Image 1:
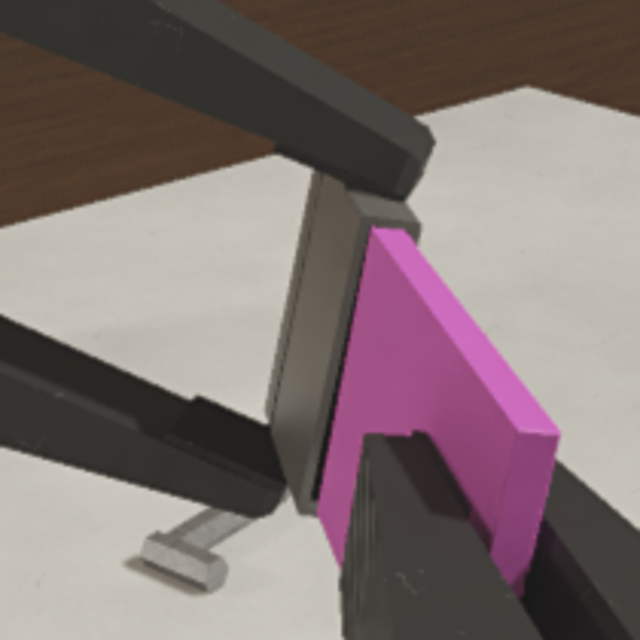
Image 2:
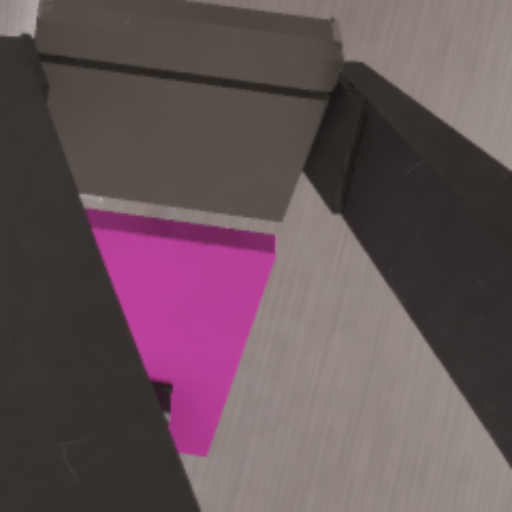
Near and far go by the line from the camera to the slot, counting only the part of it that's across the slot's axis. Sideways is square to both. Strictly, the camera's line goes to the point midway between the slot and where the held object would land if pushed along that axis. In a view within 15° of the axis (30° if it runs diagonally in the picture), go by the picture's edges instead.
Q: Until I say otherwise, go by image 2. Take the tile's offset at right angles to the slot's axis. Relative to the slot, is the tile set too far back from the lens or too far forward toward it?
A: Too far forward toward the lens, 1.1 mm.

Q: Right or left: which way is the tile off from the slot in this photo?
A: It's off to the right.
